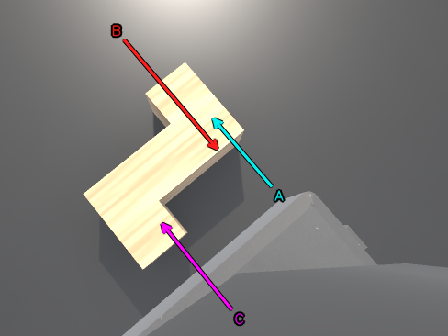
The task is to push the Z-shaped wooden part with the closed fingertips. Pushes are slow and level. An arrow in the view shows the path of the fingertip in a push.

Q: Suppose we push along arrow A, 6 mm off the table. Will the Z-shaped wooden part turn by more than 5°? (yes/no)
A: yes
